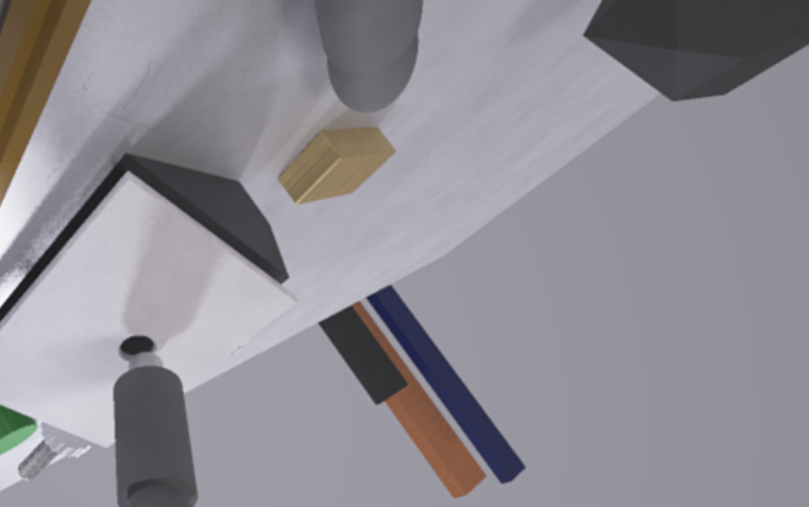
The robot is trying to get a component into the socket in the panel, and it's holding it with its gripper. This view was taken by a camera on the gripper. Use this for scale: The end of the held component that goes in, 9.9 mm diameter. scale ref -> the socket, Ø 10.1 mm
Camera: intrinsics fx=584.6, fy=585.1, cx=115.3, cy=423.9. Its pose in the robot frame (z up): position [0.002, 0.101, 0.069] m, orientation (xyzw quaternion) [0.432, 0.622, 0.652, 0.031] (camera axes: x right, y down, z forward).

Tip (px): (145, 364)
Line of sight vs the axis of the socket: 46 deg
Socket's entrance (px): (137, 349)
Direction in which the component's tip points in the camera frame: [-0.03, -0.78, 0.62]
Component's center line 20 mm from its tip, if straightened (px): (152, 419)

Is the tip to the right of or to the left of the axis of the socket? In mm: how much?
Right, 2 mm

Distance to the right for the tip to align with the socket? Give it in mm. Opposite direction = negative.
-2

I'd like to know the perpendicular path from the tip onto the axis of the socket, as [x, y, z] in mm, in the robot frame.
[-0.1, -2.1, -1.7]

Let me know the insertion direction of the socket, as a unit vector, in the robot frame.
[0.00, 0.62, -0.79]
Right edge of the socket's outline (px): (154, 347)
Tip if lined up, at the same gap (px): (138, 360)
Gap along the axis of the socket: 4 mm

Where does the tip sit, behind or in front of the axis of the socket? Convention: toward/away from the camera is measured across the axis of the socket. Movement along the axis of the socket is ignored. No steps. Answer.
Behind

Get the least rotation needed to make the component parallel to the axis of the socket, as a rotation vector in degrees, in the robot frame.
[-2, 0, 0]
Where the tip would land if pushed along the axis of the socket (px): (144, 353)
